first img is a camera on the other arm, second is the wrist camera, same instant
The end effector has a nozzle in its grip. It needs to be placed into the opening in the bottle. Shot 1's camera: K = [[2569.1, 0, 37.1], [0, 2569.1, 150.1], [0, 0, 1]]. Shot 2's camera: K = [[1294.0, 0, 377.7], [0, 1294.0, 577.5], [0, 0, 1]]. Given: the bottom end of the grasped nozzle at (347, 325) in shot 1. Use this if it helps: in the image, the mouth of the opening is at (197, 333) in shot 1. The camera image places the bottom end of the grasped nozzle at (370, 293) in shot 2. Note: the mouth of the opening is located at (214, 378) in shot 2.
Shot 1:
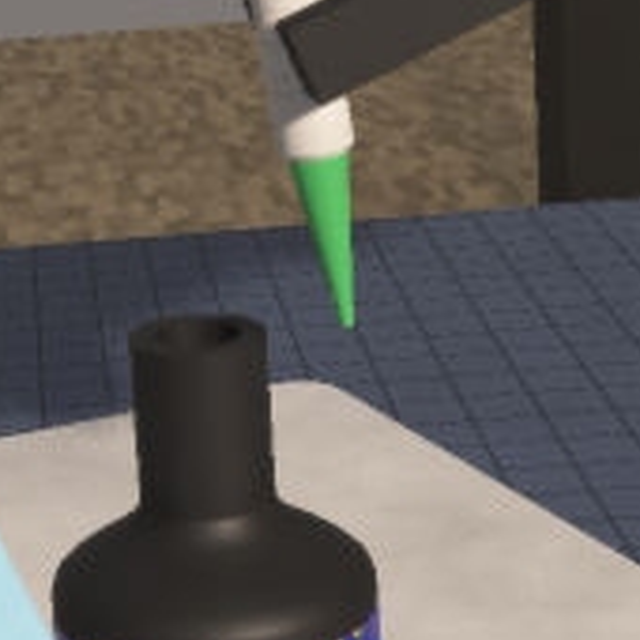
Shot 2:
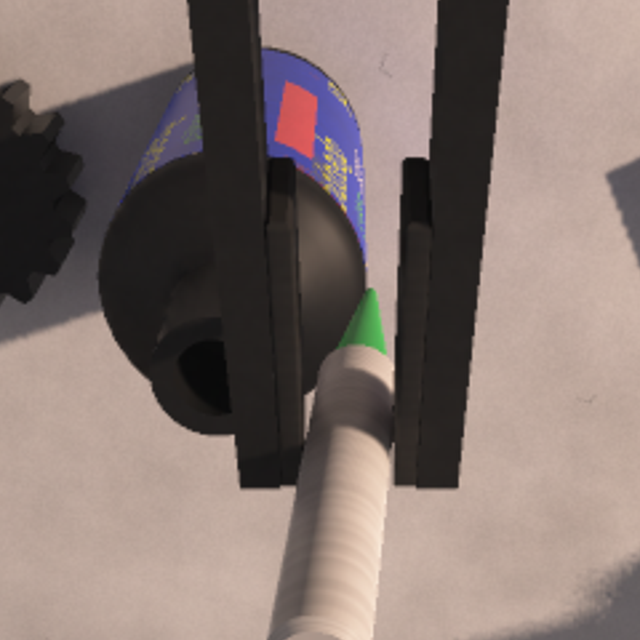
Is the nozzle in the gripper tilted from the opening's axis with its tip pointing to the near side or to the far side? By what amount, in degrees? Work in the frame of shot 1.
3 degrees to the near side
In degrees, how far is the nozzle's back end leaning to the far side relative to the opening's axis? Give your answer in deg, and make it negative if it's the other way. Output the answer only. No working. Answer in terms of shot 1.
+3
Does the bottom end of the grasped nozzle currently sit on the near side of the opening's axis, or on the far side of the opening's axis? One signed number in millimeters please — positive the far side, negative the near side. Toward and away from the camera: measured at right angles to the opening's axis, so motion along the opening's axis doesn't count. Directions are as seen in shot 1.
-18.2
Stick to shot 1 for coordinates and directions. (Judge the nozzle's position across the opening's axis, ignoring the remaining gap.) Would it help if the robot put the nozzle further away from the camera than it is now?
Yes
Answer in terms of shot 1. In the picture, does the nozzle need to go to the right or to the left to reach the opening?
It needs to go to the left.
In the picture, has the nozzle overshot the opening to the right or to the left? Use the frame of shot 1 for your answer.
It has overshot to the right.
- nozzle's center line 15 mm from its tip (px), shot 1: (326, 208)
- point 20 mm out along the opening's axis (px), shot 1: (187, 187)
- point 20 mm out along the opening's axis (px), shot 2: (201, 442)
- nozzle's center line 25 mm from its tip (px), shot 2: (356, 390)
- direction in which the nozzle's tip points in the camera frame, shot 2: [0.06, -0.62, 0.78]
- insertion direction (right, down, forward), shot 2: [-0.02, -0.54, 0.84]
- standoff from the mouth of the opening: 5.8 mm
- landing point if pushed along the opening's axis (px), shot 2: (370, 277)
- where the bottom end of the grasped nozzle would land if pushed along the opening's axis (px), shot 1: (349, 369)
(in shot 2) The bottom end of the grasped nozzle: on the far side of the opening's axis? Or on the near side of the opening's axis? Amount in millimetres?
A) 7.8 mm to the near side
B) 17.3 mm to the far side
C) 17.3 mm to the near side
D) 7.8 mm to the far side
C
